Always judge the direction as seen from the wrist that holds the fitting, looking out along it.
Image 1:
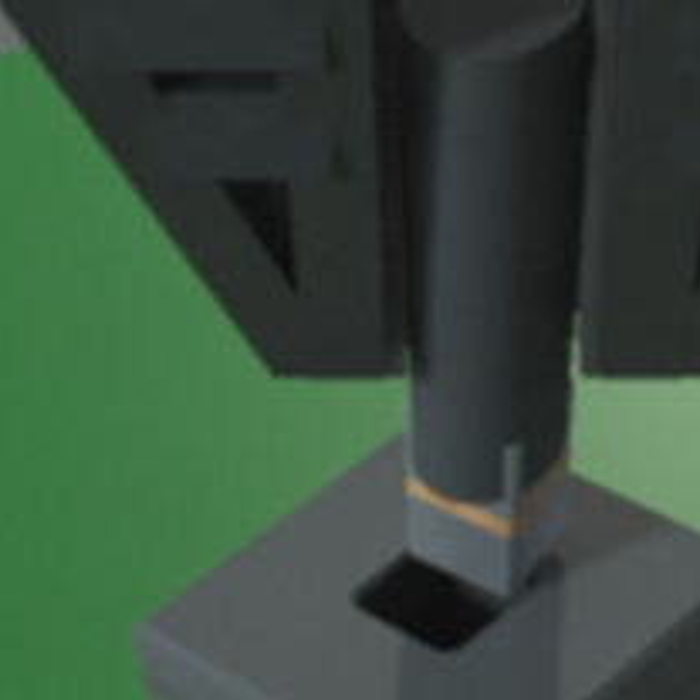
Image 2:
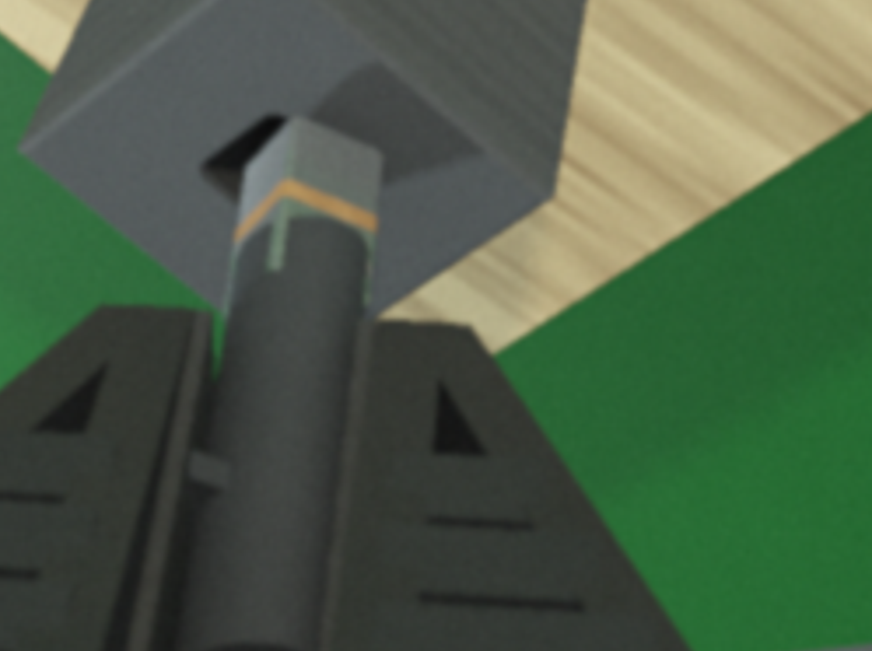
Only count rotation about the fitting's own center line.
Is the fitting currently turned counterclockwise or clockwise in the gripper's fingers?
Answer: clockwise
